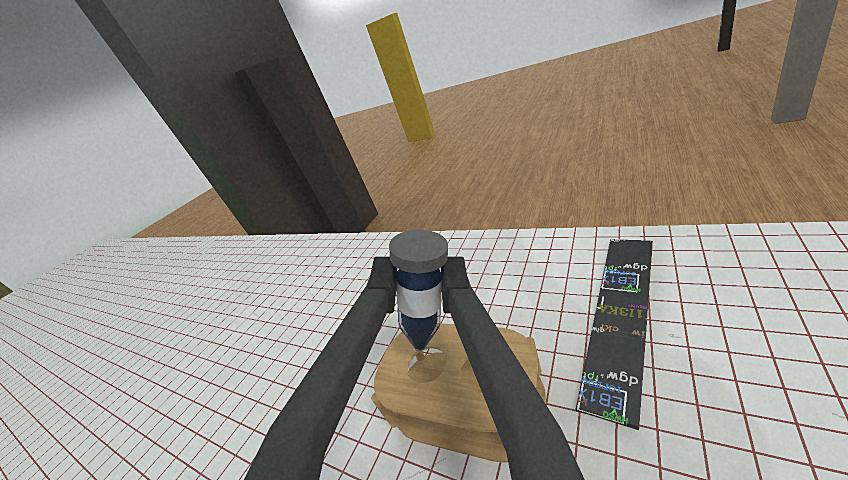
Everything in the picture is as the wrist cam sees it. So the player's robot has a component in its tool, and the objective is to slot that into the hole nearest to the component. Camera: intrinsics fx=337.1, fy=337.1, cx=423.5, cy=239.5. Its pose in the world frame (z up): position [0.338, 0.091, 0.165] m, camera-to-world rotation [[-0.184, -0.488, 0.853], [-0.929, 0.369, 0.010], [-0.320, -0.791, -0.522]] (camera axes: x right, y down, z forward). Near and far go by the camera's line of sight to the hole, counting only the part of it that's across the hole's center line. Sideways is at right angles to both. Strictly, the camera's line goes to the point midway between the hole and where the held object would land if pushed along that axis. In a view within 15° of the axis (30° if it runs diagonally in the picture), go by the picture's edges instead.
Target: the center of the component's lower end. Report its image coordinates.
(419, 347)
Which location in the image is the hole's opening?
(426, 363)
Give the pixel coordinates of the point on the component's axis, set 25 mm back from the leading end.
(419, 310)
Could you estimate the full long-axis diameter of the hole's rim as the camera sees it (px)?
42
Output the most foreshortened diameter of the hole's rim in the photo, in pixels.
33
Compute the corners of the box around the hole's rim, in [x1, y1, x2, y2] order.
[406, 346, 446, 383]
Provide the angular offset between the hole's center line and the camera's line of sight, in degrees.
40.1
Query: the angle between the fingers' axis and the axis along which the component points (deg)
90.0
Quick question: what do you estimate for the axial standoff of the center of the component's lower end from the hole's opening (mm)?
7.7
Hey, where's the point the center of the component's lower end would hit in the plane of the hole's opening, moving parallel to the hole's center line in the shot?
(424, 356)
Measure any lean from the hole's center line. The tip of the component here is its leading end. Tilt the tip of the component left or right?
Right
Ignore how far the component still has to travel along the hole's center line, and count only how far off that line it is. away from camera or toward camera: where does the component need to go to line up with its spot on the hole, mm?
toward camera, 4.3 mm
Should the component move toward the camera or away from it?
toward
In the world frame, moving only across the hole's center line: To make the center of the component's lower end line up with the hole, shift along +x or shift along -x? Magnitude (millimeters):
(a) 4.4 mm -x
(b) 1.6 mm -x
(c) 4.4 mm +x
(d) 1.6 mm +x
a
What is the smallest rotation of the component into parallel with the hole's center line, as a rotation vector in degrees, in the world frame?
[-19, 2, 0]
